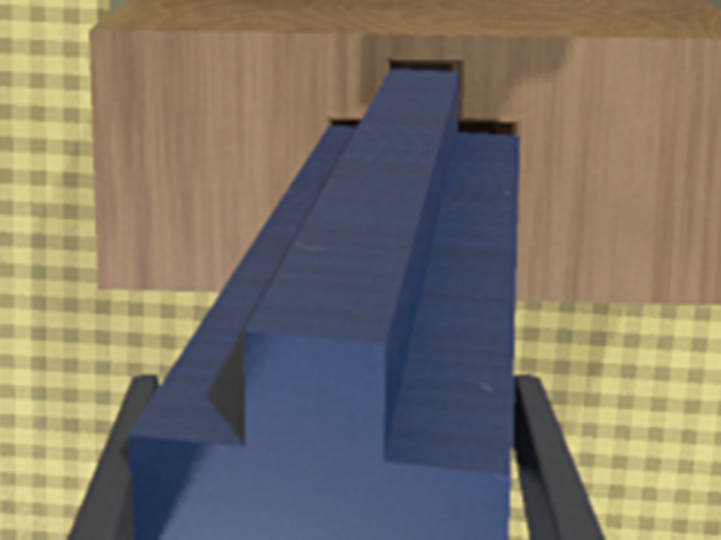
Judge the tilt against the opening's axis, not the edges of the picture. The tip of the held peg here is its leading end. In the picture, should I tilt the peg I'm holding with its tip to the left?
Yes

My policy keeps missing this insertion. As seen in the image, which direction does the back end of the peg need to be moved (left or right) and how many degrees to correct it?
Right, 7 degrees

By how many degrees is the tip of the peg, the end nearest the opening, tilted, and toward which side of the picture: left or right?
7° to the right

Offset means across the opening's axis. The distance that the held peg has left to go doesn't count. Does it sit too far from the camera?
No.
